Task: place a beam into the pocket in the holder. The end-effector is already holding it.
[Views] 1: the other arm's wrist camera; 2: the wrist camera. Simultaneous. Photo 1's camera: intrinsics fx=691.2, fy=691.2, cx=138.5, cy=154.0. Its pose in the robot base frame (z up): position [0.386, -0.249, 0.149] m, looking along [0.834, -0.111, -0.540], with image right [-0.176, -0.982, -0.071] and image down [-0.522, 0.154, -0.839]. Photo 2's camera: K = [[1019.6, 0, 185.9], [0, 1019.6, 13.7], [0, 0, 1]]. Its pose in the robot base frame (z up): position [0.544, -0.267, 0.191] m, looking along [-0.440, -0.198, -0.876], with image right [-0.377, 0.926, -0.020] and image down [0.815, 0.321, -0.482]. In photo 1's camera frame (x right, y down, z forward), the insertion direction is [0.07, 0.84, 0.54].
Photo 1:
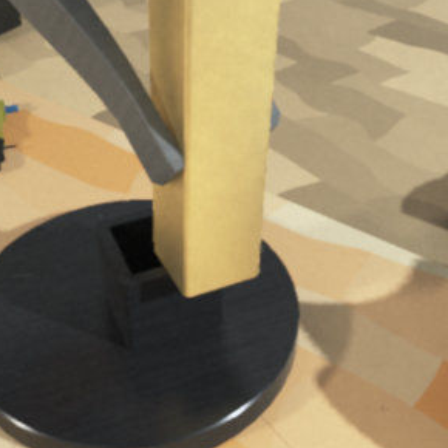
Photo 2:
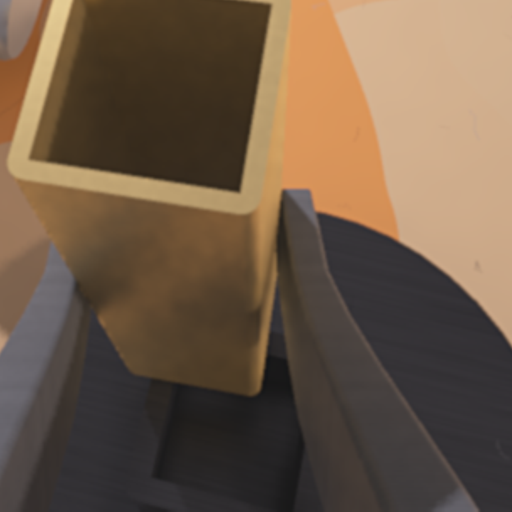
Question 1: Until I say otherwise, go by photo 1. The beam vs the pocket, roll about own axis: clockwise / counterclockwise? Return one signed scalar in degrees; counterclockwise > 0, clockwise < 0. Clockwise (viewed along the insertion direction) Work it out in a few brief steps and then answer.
Across its bottom, its midline runs from (168,272) to (240,250)
Matched to the pocket, that would run from (167,270) to (241,252)
So it's rolled about 3° counterclockwise
Answer: 3
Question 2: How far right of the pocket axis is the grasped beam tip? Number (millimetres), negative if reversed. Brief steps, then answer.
Bottom at (204,261), pocket at (156,239)
Gap along the axis ≈ 0.6 mm
Pushed straight in, it lands at (205,262)
Its miss has a component of 47.0 px right
Scale that way ≈ 3.91 px/mm
Offset = 47.0 / 3.91 = 12.0 mm
Answer: 12.0
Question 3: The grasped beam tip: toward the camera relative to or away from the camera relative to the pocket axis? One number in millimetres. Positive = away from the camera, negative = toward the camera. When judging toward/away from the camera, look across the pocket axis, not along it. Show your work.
Bottom at (204,261), pocket at (156,239)
Gap along the axis ≈ 0.6 mm
Pushed straight in, it lands at (205,262)
Its miss has a component of 25.1 px toward the camera
Scale that way ≈ 2.58 px/mm
Offset = 25.1 / 2.58 = 9.7 mm
Answer: -9.7
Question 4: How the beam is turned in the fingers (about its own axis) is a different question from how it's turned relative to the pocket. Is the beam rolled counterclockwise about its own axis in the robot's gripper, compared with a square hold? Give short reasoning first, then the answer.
Across its bottom, its midline runs from (168,272) to (240,250)
Square in the fingers, that would run from (171,276) to (236,246)
So it's rolled about 11° clockwise
Answer: No
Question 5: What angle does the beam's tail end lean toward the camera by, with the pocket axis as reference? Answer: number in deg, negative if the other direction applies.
-1
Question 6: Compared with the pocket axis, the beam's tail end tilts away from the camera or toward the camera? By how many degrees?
Away, 1°
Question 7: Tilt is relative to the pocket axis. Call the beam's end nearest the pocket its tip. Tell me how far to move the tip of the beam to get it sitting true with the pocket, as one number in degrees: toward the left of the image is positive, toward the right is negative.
-2°
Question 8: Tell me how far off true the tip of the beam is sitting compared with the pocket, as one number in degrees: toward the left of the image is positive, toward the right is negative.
2°
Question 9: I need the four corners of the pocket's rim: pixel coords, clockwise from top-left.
(108,227), (178,208), (208,253), (131,275)
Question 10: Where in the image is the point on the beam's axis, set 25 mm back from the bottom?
(207,177)
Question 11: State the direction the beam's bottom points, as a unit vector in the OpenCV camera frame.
[0.03, 0.85, 0.53]
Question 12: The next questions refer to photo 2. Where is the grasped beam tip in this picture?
(203,316)
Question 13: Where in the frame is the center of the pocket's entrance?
(236,420)
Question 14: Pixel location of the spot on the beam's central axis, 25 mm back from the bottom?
(194,272)
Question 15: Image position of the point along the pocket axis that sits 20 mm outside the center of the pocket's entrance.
(240,400)
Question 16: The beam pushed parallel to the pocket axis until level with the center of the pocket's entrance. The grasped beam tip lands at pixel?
(203,317)
